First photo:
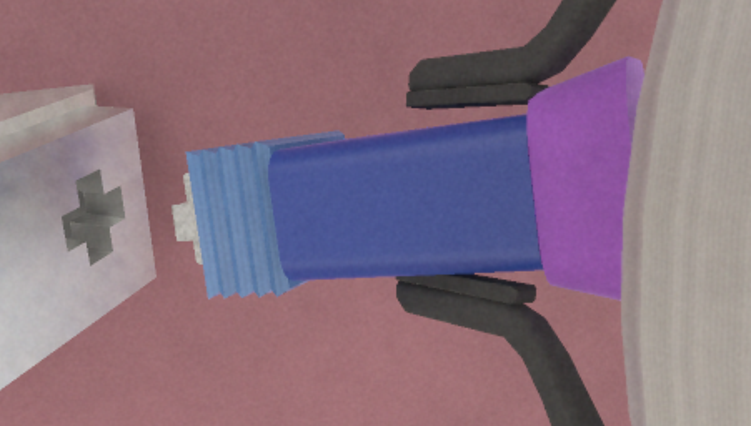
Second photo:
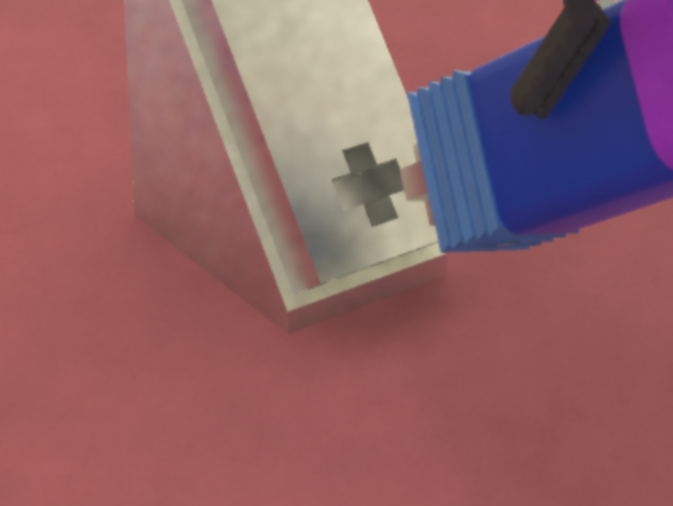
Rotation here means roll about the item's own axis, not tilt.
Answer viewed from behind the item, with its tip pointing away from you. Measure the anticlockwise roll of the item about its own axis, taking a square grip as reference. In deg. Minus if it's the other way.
7

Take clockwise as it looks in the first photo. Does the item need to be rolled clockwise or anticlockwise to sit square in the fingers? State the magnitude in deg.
Clockwise, 7 degrees
